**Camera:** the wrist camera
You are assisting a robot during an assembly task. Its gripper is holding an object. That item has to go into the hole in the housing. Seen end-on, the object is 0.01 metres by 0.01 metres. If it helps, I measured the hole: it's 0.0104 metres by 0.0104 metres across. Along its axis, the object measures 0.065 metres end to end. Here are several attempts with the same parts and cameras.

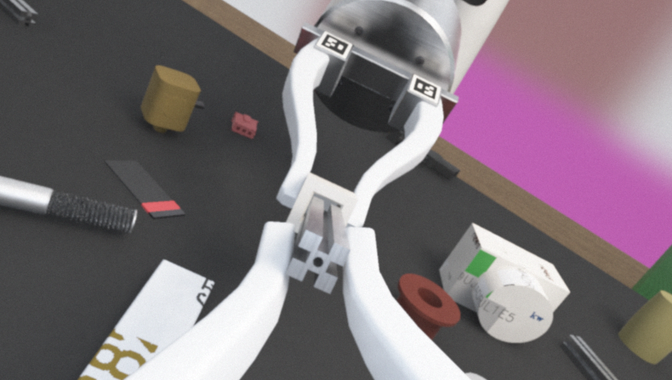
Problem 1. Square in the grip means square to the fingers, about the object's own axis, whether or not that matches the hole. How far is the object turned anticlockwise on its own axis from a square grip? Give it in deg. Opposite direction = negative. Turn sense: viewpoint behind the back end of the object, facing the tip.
-21
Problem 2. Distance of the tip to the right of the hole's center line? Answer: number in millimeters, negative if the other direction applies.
0
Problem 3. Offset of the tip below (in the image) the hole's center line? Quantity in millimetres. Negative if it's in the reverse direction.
0
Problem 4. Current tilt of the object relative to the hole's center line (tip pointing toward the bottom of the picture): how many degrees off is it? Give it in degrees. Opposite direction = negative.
0
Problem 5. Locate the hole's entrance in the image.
(321, 213)
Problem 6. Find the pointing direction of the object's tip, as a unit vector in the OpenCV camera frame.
[-0.03, -0.10, 0.99]

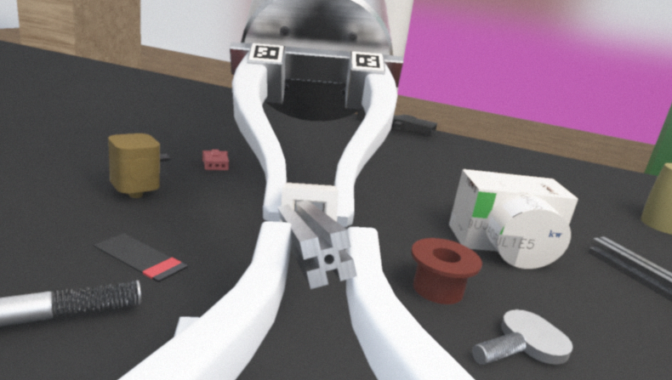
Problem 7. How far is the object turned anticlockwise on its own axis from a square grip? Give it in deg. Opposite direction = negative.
+16
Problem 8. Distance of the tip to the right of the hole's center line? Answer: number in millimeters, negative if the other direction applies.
-4
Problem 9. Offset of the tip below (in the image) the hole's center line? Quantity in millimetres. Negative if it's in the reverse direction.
-1
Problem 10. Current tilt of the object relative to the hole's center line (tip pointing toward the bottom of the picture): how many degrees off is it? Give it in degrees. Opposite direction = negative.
+1
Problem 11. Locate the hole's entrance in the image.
(308, 217)
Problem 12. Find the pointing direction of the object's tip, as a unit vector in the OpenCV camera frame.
[-0.20, -0.08, 0.98]

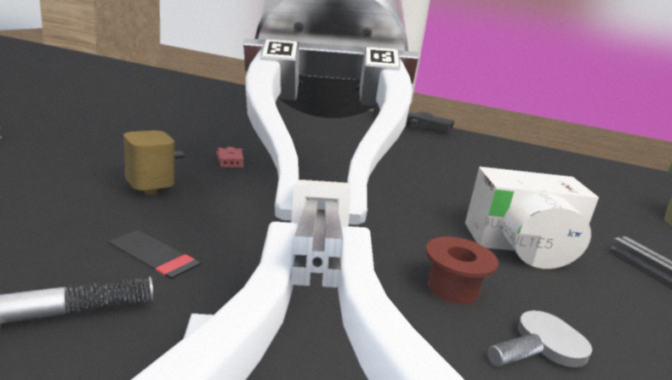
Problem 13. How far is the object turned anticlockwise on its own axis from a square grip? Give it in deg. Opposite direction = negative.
0
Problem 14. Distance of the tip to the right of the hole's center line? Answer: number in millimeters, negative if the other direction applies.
0
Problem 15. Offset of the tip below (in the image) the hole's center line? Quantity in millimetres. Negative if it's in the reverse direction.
0
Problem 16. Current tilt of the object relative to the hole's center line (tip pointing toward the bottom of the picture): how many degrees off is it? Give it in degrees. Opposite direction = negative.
0
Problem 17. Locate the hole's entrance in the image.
(320, 214)
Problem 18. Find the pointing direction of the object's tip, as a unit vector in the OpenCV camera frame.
[-0.03, -0.10, 0.99]

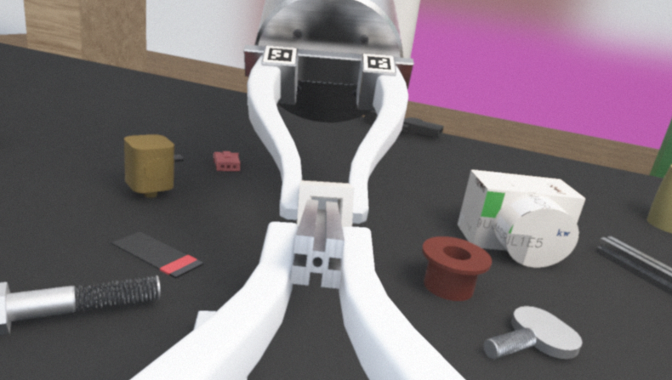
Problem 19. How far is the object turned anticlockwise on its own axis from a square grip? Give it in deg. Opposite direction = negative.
-3
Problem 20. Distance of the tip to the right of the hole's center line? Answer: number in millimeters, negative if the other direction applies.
-2
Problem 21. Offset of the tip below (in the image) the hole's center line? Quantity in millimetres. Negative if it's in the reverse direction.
0
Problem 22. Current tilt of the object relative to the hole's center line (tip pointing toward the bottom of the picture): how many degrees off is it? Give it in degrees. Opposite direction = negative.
-1
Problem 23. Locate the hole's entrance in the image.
(325, 213)
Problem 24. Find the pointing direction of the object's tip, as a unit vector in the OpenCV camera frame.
[-0.03, -0.10, 0.99]

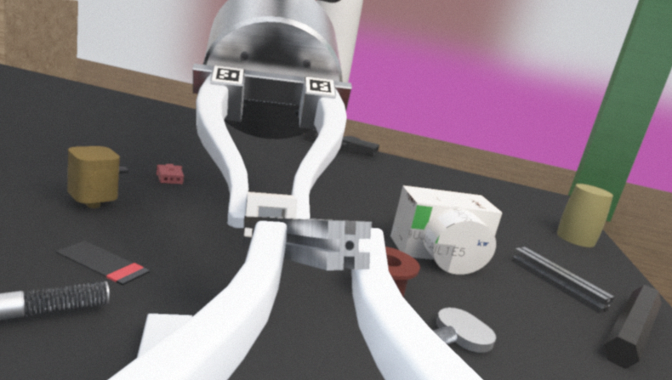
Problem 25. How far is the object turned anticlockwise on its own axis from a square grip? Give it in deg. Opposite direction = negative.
+2
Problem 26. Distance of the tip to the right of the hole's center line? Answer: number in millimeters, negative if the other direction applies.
-5
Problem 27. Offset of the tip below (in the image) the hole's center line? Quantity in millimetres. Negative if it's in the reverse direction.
0
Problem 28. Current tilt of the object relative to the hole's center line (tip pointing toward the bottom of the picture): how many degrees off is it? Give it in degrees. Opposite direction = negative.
+4
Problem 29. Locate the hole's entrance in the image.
(271, 221)
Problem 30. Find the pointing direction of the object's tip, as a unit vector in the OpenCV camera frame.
[-0.44, 0.03, 0.90]
